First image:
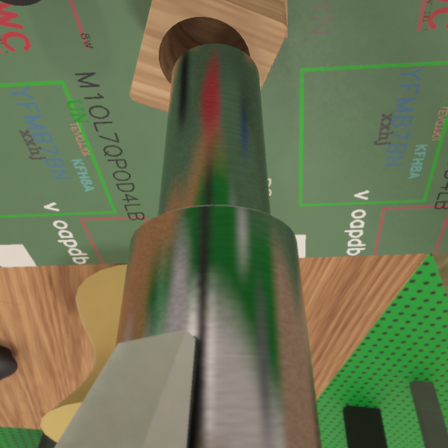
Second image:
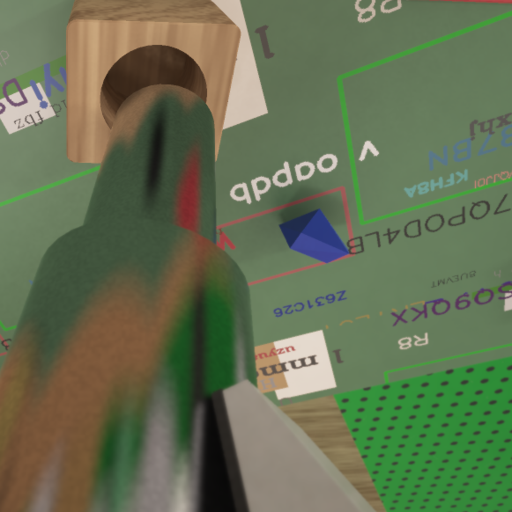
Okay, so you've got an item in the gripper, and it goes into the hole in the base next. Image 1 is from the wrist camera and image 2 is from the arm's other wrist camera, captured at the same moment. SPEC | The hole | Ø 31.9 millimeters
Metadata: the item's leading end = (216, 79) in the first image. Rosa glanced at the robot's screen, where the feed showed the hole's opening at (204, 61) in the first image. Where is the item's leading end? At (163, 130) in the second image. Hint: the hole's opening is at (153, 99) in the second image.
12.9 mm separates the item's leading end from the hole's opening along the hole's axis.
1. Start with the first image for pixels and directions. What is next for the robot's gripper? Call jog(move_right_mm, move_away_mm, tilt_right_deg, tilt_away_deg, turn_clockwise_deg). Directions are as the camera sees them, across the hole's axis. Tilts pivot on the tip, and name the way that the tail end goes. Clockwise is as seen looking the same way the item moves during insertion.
jog(-4.7, 1.4, -6, -10, 0)
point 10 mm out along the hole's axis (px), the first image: (201, 75)
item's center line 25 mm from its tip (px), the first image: (215, 137)
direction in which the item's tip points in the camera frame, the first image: [-0.05, -0.79, 0.61]
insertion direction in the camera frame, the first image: [0.01, -0.66, 0.76]
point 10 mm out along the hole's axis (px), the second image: (156, 111)
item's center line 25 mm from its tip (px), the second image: (155, 183)
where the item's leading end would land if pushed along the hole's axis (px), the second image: (158, 113)
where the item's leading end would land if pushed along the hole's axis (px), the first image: (218, 60)
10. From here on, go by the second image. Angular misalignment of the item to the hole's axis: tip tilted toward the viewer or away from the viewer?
toward
